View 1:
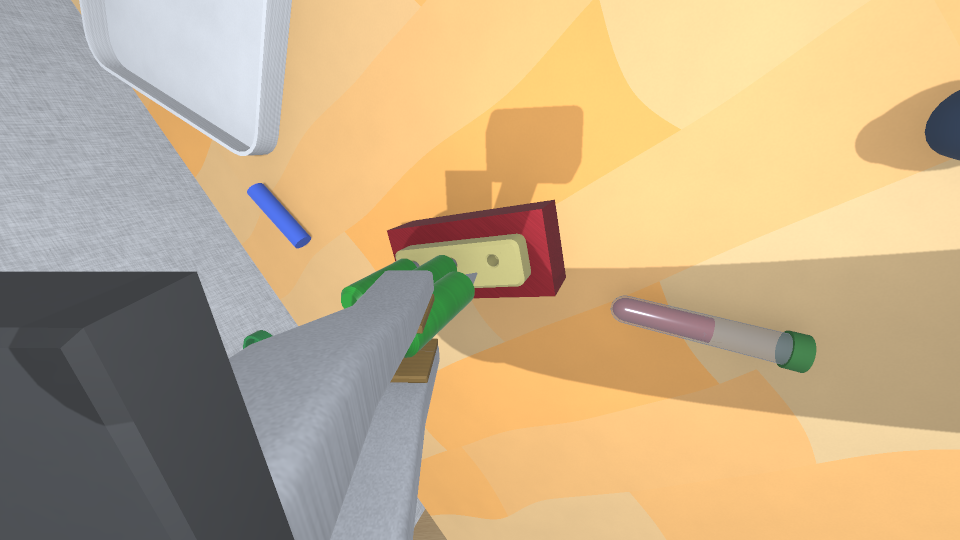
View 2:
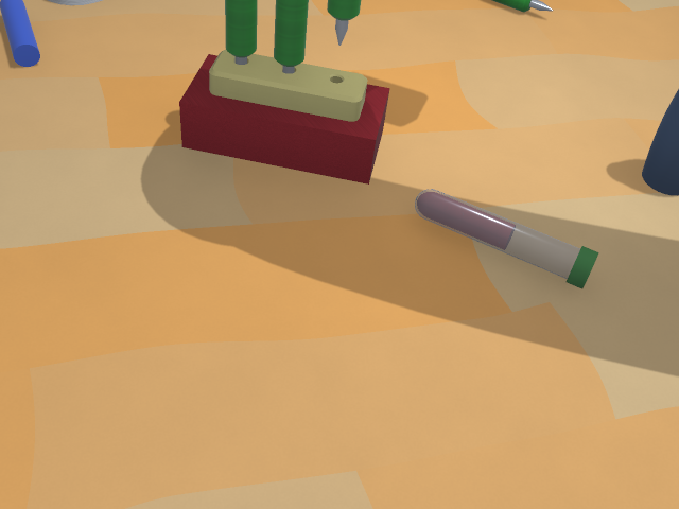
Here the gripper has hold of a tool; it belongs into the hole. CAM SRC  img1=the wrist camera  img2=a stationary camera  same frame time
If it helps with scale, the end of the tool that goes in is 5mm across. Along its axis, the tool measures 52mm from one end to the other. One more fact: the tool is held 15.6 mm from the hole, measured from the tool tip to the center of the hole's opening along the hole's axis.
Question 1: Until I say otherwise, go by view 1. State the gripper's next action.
It's lined up and straight, so push it straight in.

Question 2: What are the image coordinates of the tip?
(476, 273)

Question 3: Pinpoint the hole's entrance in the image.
(491, 261)

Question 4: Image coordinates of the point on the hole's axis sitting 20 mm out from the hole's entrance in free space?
(471, 277)

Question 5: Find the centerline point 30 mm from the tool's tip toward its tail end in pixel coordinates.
(436, 305)

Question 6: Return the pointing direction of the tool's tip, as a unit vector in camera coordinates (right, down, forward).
[0.40, -0.33, 0.86]

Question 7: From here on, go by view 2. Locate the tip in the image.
(339, 45)

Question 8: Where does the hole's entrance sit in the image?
(336, 78)

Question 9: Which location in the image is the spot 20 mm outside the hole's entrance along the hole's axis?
(340, 35)

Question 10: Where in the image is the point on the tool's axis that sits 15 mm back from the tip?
(343, 11)

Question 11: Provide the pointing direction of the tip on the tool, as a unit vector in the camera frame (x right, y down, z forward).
[-0.09, 0.70, 0.71]

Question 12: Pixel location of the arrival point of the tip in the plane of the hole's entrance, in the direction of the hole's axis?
(336, 78)

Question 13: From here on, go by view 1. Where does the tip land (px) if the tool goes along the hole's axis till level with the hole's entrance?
(491, 260)
